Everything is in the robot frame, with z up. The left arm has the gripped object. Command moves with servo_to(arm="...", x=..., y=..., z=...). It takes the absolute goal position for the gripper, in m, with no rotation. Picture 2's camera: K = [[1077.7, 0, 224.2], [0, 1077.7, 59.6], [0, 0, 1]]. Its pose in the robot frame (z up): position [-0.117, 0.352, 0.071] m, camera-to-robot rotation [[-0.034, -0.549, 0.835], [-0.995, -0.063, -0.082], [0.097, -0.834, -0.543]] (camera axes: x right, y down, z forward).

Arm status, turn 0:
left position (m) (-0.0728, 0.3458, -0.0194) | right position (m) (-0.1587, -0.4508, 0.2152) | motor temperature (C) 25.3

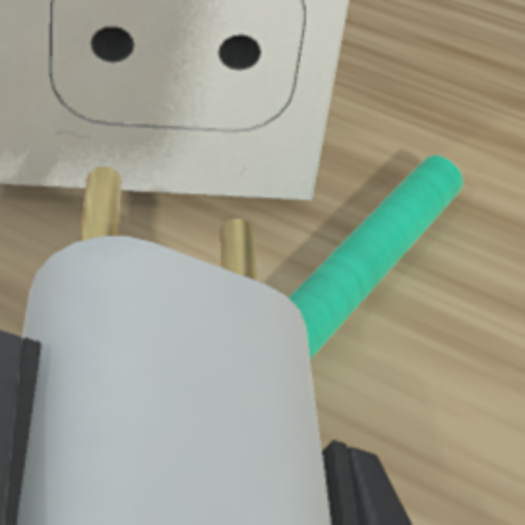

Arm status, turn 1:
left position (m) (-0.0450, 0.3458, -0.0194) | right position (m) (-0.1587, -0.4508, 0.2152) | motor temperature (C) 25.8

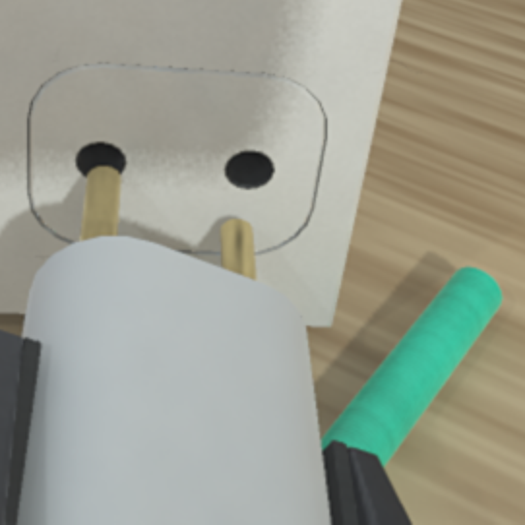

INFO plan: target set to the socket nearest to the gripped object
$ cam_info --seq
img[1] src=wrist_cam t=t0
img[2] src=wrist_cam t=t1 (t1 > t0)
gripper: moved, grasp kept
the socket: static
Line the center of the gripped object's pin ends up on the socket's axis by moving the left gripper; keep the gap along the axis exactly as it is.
servo_to(arm="left", x=-0.0450, y=0.3456, z=-0.0148)

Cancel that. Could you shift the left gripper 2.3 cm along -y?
servo_to(arm="left", x=-0.0450, y=0.3228, z=-0.0194)

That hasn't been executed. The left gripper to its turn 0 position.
servo_to(arm="left", x=-0.0728, y=0.3458, z=-0.0194)
